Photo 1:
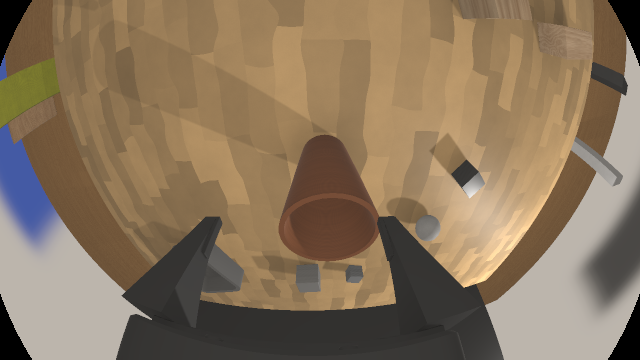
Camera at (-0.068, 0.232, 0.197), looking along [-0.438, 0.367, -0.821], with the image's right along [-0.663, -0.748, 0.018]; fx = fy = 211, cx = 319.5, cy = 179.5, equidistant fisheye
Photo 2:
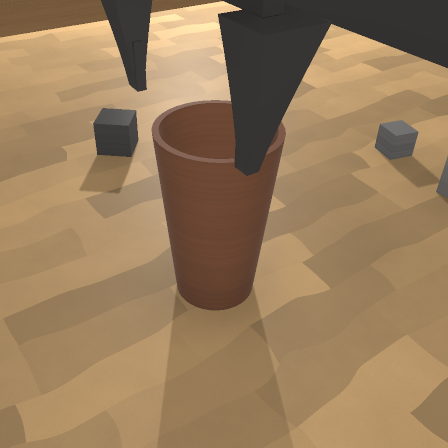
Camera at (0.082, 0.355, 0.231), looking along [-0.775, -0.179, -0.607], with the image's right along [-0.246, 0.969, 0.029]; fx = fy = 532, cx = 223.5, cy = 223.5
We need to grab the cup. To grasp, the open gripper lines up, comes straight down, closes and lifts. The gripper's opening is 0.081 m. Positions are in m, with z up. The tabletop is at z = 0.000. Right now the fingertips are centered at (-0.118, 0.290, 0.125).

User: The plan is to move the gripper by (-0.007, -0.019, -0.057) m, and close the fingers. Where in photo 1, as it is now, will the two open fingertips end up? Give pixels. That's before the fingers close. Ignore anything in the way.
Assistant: (271, 155) and (385, 154)

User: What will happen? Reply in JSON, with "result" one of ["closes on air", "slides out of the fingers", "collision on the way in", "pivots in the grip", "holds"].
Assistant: {"result": "slides out of the fingers"}

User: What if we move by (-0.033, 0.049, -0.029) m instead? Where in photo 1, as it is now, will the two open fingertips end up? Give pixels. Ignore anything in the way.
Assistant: (237, 242) and (337, 244)

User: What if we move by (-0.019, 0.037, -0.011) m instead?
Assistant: (224, 246) and (341, 248)

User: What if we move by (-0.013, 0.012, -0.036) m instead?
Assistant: (245, 201) and (361, 200)

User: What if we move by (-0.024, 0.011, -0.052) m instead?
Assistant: (262, 194) and (366, 193)

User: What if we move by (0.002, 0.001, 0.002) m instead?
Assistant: (216, 221) and (374, 221)

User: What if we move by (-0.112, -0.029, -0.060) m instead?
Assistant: (366, 221) and (440, 216)
